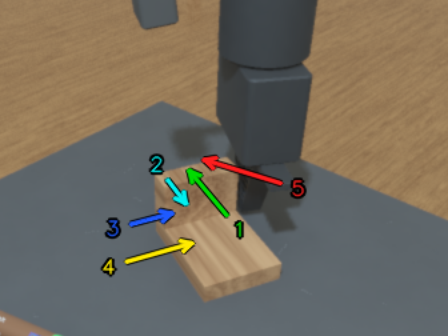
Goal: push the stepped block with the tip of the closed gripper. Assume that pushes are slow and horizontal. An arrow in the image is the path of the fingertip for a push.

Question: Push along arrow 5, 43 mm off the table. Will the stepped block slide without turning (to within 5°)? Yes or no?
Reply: No
